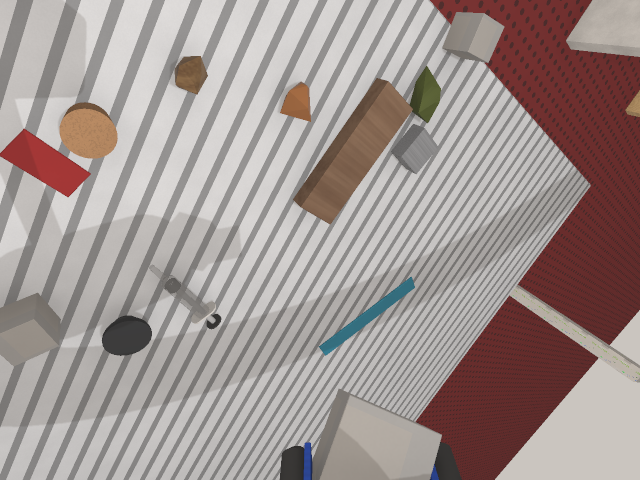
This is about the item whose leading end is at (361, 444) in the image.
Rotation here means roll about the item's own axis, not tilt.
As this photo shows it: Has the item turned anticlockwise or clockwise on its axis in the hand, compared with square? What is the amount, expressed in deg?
24° clockwise
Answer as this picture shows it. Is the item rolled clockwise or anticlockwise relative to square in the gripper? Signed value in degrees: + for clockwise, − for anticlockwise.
24
